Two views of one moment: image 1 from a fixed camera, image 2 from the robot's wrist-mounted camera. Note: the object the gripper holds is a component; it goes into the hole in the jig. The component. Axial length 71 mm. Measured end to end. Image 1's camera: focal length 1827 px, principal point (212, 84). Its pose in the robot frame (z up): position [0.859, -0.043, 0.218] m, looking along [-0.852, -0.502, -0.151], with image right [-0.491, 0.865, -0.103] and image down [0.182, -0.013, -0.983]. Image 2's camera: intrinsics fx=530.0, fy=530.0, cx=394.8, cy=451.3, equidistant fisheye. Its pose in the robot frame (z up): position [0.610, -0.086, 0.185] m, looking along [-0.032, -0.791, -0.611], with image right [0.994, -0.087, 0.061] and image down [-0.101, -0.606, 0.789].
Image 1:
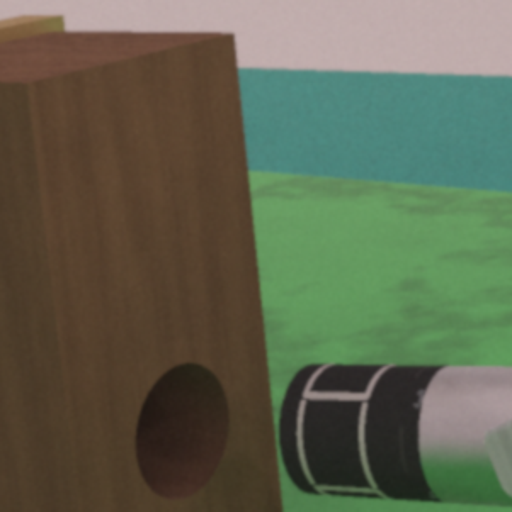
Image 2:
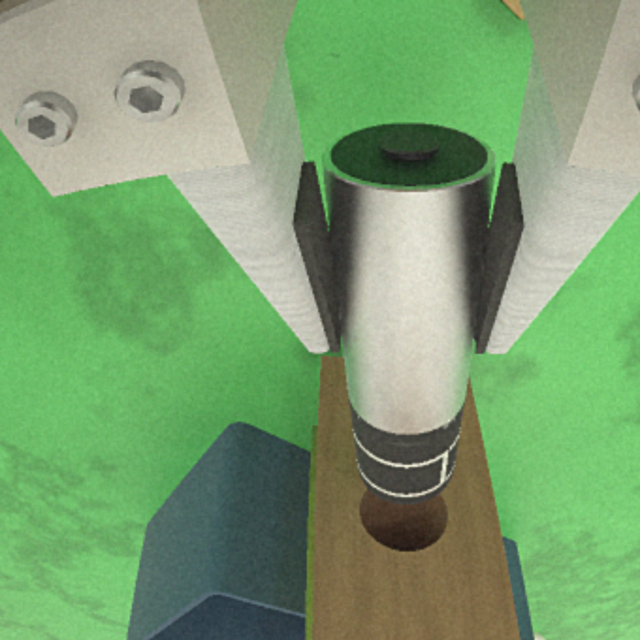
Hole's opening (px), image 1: (183, 431)
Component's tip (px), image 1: (312, 428)
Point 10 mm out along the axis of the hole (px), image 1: (226, 440)
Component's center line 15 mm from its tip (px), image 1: (392, 431)
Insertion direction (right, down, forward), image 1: [-0.74, -0.03, 0.67]
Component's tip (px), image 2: (406, 462)
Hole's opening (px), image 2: (404, 511)
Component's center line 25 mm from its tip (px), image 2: (407, 387)
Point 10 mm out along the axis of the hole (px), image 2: (410, 490)
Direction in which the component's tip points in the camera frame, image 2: [0.01, 0.55, 0.83]
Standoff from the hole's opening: 2.6 cm
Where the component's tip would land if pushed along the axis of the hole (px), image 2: (391, 523)
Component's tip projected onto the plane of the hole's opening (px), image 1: (195, 405)

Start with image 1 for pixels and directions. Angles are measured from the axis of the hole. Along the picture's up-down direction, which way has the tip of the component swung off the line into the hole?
Downward

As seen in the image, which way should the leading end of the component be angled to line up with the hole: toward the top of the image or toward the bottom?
top

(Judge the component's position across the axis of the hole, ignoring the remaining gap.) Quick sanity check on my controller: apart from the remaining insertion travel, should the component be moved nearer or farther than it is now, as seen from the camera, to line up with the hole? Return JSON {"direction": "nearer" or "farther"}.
{"direction": "nearer"}

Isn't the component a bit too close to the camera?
No

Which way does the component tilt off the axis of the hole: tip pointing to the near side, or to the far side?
Near side

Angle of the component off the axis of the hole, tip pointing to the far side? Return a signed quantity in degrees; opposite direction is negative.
-6
